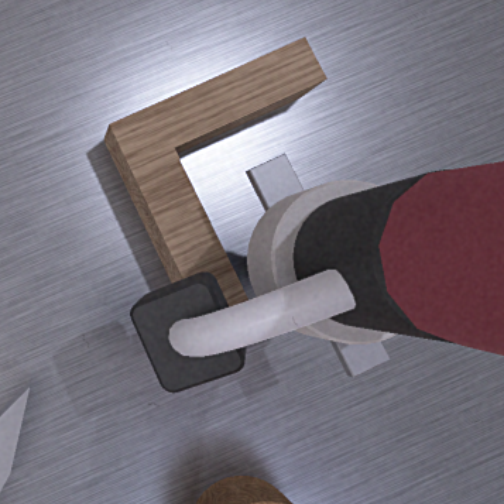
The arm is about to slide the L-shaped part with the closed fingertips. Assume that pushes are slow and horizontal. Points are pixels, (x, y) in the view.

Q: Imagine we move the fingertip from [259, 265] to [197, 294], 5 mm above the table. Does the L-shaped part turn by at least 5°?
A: Yes
